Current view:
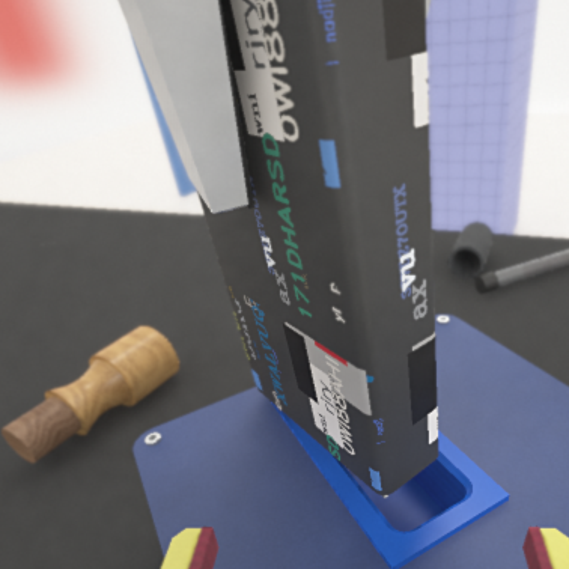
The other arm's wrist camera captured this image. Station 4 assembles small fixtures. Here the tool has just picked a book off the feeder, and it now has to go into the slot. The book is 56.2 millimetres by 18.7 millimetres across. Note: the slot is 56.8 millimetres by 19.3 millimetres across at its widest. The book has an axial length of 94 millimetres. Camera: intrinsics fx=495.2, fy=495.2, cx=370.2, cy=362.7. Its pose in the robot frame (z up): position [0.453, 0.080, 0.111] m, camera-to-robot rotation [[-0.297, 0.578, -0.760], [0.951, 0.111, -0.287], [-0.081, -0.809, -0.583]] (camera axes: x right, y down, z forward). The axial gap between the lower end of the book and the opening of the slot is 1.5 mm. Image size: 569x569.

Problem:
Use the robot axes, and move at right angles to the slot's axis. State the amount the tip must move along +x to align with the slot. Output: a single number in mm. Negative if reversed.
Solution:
+2.2
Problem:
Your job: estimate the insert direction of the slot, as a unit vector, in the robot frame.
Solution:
[0.00, 0.00, -1.00]
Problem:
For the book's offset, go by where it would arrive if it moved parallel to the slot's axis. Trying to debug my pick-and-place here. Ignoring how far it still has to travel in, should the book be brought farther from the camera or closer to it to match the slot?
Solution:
Closer
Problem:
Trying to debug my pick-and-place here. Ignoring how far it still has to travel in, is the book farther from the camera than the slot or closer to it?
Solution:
Farther
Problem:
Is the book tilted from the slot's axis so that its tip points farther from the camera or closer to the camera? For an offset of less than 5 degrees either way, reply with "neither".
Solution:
neither
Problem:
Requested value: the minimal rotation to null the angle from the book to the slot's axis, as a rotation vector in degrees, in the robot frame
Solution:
[-1, -1, 0]
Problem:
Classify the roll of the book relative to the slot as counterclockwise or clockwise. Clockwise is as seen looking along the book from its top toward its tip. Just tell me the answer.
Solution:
counterclockwise
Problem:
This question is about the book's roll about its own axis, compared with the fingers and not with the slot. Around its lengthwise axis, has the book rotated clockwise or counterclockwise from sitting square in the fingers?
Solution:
counterclockwise
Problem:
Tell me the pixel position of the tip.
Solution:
(339, 419)
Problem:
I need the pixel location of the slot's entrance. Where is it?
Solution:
(368, 434)
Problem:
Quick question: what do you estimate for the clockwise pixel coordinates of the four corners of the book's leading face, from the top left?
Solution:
(258, 388), (305, 362), (439, 457), (386, 499)
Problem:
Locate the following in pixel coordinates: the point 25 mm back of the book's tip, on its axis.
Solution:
(324, 340)
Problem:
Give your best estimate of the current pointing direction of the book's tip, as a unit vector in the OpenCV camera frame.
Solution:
[0.10, 0.80, 0.59]
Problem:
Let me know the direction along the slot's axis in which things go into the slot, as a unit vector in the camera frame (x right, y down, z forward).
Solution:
[0.08, 0.81, 0.58]
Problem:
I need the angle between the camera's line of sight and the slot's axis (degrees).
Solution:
46.2
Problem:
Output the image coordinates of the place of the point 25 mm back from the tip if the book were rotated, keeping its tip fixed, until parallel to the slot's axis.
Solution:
(326, 339)
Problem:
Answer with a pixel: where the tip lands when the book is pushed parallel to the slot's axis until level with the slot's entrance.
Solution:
(340, 423)
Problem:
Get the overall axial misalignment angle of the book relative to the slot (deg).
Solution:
1.4
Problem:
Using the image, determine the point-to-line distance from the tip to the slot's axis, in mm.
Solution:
8.9
